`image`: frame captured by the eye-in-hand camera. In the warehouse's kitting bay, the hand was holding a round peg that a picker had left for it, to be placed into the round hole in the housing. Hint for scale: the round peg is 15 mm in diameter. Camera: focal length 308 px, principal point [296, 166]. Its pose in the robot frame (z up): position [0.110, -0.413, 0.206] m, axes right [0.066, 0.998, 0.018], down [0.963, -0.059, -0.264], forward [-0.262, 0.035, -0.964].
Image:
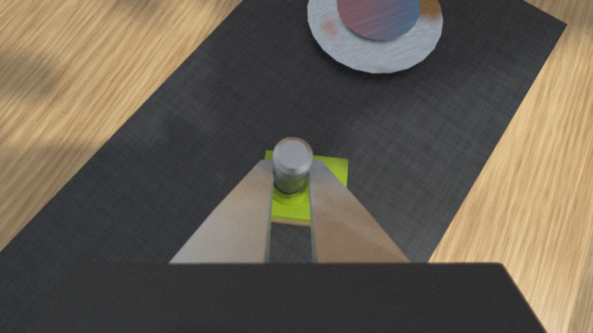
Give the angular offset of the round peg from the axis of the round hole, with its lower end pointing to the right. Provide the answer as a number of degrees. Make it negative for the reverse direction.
-2
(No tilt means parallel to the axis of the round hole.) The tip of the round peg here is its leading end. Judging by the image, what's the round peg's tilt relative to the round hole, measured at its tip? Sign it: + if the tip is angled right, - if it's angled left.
-2°
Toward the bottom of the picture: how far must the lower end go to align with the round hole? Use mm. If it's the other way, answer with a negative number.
-0.2
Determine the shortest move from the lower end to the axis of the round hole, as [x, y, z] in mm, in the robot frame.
[-0.2, -0.5, 0.0]
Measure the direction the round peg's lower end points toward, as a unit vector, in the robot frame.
[0.00, -0.04, -1.00]
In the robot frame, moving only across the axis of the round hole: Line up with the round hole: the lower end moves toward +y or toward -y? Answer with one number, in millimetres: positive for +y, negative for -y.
-0.5
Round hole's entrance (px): [288, 178]
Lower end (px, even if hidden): [289, 178]
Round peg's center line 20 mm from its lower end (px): [291, 168]
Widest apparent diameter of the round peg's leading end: 22 px
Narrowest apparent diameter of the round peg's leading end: 21 px
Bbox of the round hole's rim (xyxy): [272, 162, 304, 194]
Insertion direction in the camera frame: [-0.02, 0.26, 0.96]
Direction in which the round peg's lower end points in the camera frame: [-0.05, 0.27, 0.96]
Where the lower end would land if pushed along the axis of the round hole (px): [289, 178]
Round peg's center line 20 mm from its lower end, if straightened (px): [289, 168]
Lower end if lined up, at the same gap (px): [288, 178]
